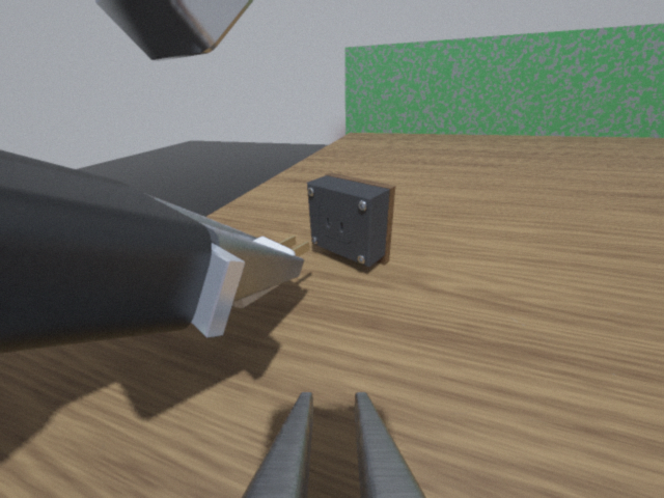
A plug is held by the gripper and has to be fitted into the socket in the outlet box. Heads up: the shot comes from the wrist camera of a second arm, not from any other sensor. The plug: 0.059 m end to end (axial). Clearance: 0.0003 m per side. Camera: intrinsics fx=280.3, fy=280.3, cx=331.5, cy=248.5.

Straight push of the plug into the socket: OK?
Yes. It's lined up and straight, so slide it straight in.
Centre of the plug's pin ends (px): (302, 242)
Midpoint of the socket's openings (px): (334, 224)
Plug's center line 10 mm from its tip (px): (290, 248)
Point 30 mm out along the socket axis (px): (304, 241)
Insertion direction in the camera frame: [0.65, -0.41, 0.64]
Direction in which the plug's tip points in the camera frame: [0.65, -0.40, 0.64]
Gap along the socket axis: 32 mm
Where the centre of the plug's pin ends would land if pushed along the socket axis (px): (334, 224)
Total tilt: 0.2°
